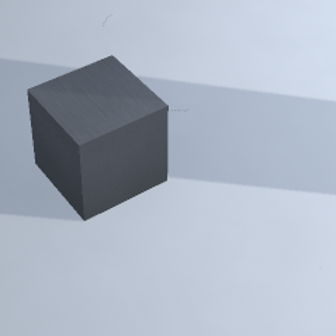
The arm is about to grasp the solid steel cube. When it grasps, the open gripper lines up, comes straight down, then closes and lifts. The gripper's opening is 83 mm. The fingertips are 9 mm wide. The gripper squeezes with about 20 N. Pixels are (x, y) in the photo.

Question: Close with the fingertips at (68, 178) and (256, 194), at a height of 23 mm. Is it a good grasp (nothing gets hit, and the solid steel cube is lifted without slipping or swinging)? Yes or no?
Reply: No
